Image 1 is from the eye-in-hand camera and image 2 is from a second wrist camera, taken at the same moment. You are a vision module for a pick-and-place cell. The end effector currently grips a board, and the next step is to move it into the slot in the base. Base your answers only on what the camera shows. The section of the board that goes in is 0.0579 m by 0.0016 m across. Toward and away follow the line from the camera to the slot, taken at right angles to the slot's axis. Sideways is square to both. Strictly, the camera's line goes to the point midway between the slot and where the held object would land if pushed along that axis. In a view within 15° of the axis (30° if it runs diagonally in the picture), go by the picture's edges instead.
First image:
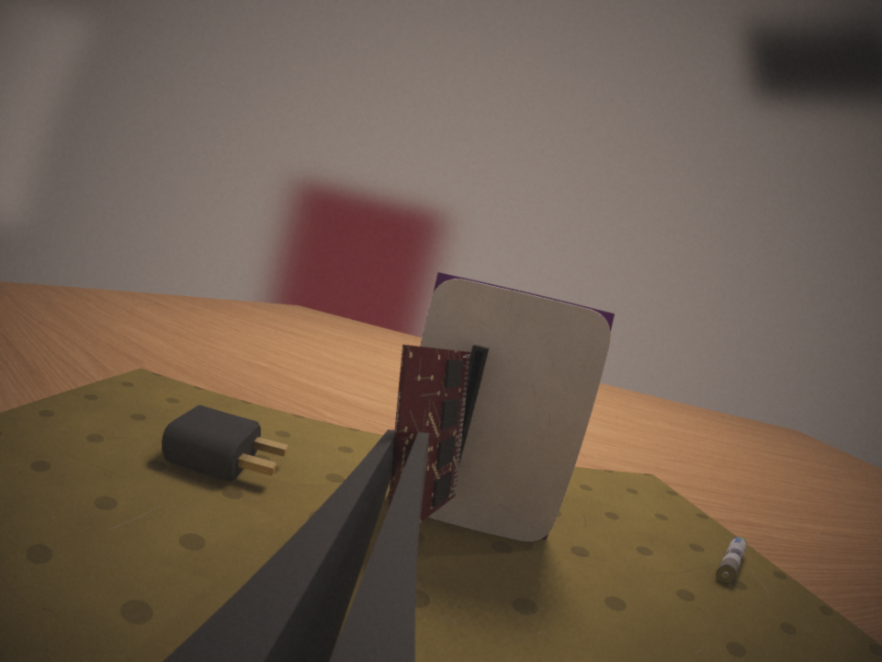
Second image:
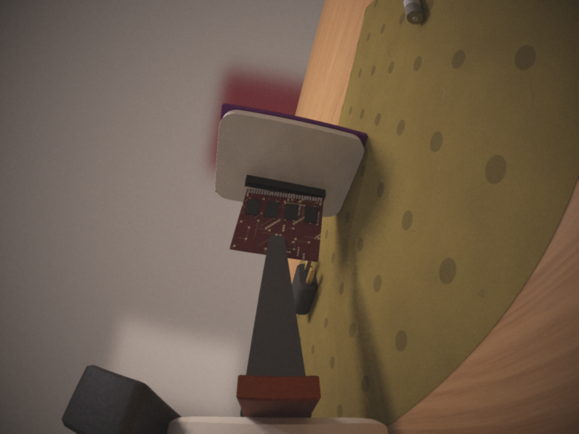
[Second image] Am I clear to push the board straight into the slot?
Not yet. Swing the board's back end 5 deg to the right and 14 deg nearer to the camera, pivoting on its leading end. Roll it 9 deg clockwise, as seen from its back end. Then guide it straight in.
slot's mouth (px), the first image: [461, 423]
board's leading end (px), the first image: [461, 426]
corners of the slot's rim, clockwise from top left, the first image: [475, 350], [483, 352], [448, 489], [441, 487]
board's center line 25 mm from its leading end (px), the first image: [435, 435]
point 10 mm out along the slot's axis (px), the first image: [458, 430]
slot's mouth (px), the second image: [285, 190]
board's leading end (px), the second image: [285, 193]
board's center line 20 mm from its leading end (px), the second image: [280, 215]
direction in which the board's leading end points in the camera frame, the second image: [0.14, -0.81, 0.57]
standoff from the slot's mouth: 4.5 mm
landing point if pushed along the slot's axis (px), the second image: [285, 190]
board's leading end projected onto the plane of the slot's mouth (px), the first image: [462, 423]
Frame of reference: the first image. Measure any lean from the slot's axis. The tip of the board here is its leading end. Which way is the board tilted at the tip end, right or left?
Right
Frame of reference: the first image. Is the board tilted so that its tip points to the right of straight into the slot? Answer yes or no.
yes
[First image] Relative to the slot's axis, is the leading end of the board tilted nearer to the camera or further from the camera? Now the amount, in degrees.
1 deg further
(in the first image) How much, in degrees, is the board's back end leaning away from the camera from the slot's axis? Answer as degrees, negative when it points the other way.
-1
